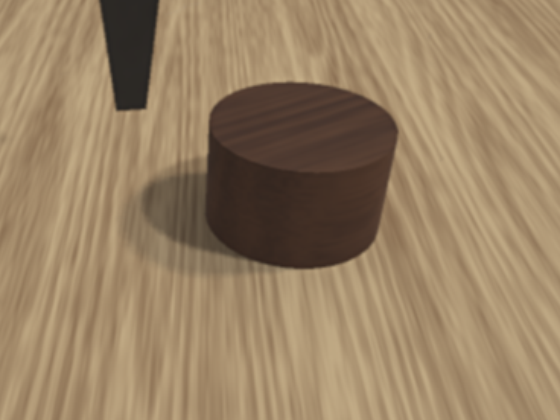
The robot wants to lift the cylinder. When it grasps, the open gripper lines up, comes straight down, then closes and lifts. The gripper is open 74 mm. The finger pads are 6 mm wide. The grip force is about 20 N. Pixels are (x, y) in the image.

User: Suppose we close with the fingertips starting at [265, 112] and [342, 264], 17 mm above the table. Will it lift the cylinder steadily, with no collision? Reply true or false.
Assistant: true
